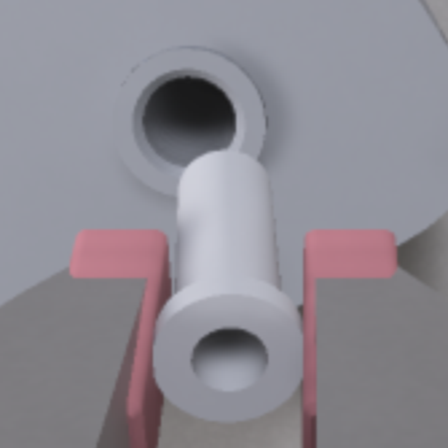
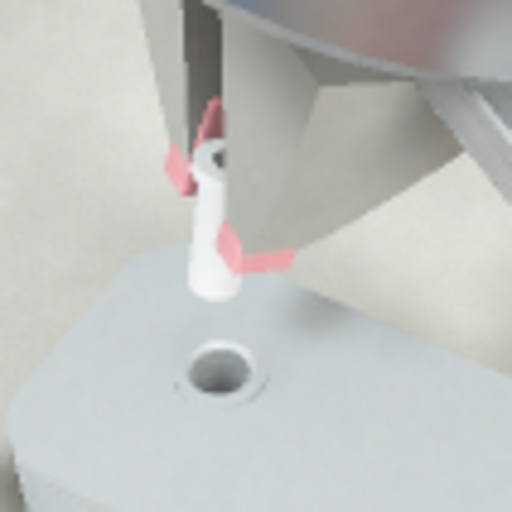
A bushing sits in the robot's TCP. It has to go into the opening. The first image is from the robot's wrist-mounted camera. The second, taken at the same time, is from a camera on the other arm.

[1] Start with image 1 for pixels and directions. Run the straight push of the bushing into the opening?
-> Not yet. Swing the bushing's back end 8° to the left and 10° nearer to the camera, pivoting on its tip. Shift the bushing 4.2 mm to the left. Then push it straight in.
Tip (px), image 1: (225, 191)
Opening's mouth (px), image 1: (188, 124)
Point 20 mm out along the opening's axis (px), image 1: (161, 198)
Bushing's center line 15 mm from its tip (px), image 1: (228, 307)
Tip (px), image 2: (214, 282)
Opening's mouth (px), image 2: (220, 367)
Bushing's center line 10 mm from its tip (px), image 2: (222, 224)
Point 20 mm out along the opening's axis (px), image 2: (212, 274)
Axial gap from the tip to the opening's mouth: 13.3 mm
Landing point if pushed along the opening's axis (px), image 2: (218, 343)
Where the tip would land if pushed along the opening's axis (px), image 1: (235, 143)

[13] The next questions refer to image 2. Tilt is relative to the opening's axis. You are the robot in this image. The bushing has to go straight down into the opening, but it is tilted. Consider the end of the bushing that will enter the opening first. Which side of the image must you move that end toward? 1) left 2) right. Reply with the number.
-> 2

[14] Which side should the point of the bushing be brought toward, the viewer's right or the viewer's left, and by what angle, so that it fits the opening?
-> The viewer's right, 9°
